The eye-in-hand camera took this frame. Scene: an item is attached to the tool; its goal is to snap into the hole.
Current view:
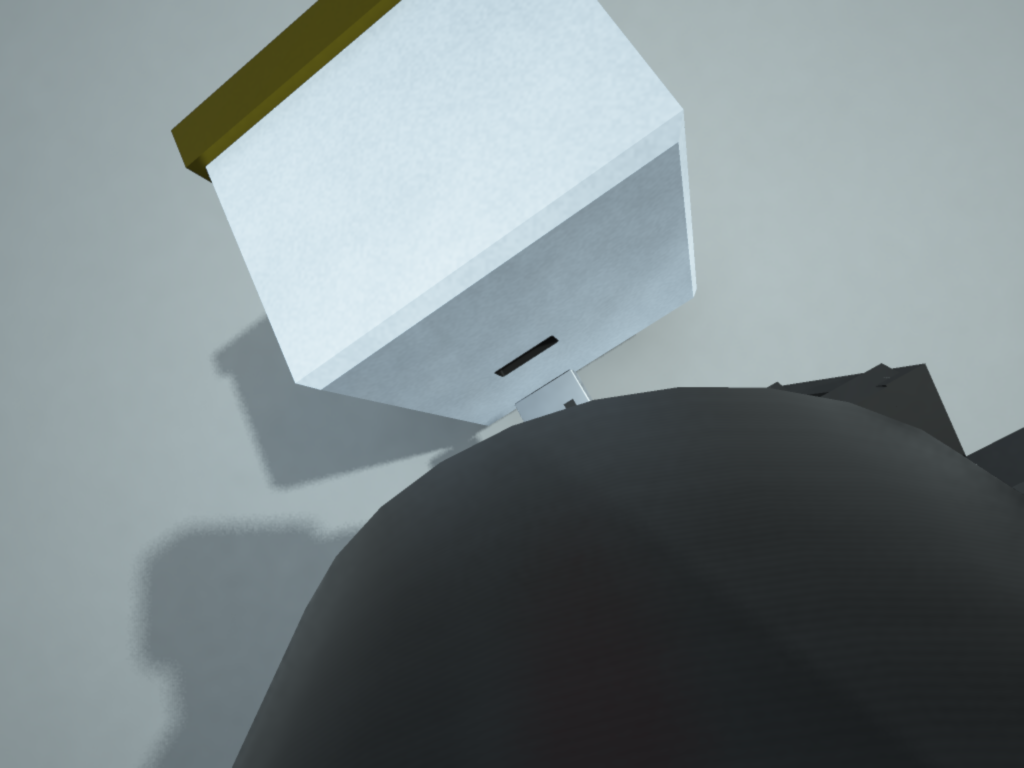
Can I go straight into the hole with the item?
Yes. It's lined up and straight, so slide it straight in.

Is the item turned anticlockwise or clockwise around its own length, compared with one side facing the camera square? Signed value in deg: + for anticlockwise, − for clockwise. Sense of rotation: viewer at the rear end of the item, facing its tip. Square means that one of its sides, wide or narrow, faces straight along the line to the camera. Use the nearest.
9.6

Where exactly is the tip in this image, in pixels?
(545, 387)

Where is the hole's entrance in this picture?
(526, 356)

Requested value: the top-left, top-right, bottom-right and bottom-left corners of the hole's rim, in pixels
(493, 372), (552, 334), (559, 341), (502, 377)

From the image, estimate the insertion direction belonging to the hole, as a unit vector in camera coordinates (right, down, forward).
[-0.46, -0.84, 0.29]

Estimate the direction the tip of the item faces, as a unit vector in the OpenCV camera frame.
[-0.46, -0.84, 0.29]

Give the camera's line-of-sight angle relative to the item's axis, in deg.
74.9°

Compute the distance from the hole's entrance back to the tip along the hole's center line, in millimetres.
6.7 mm

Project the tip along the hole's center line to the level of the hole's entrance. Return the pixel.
(527, 356)

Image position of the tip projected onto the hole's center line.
(544, 388)

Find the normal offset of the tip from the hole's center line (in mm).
0.3 mm
